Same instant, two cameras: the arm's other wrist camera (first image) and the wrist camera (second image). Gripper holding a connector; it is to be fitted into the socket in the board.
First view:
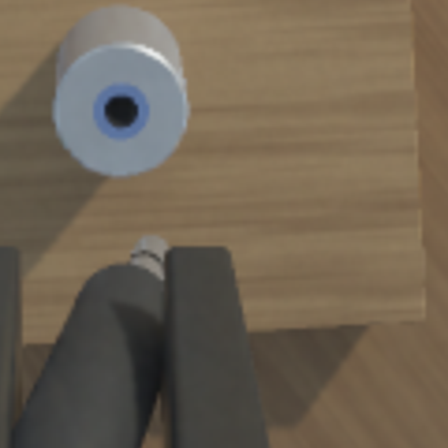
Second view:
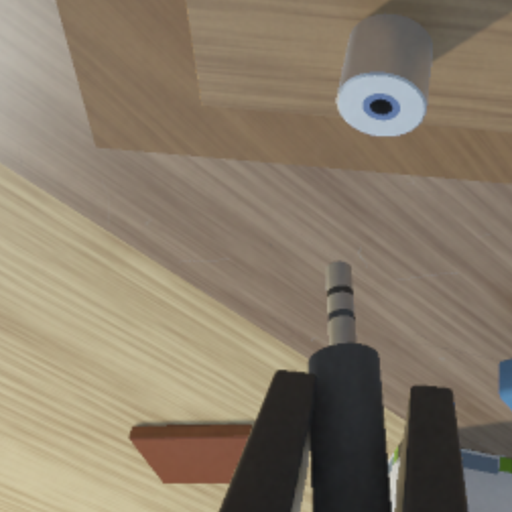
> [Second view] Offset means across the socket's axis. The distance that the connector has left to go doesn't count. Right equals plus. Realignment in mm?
2.5 mm

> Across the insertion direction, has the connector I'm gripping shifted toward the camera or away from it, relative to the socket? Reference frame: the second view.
It has shifted toward the camera.

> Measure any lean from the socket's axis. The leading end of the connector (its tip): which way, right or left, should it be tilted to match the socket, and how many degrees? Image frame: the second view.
Right, 11°
